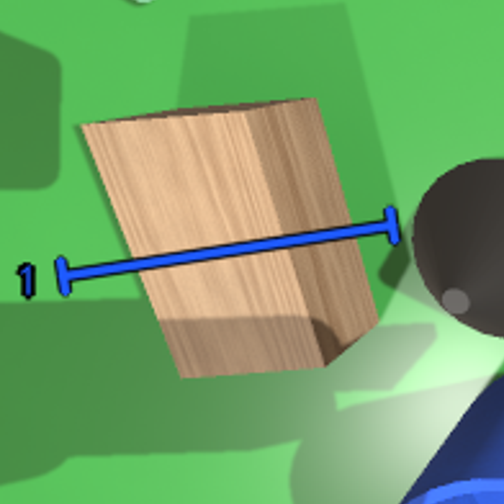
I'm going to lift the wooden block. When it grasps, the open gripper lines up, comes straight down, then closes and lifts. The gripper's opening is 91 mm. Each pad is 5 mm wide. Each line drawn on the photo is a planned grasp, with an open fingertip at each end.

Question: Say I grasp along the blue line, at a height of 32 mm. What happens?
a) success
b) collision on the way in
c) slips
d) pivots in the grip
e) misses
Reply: a
